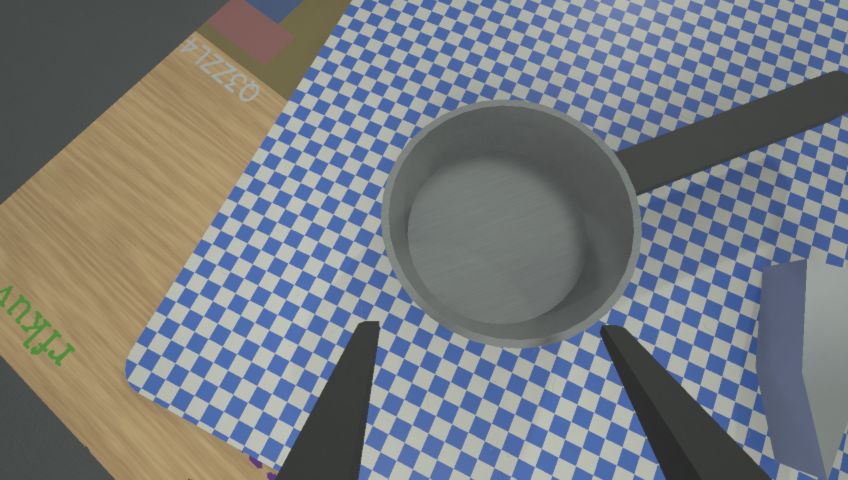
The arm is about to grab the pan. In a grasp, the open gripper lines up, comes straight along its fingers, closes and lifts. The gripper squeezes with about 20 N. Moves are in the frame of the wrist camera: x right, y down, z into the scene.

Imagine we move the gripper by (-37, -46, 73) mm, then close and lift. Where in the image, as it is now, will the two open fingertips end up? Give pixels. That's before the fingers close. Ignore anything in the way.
(326, 208) and (466, 210)

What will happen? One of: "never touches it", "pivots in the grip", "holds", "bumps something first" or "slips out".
pivots in the grip
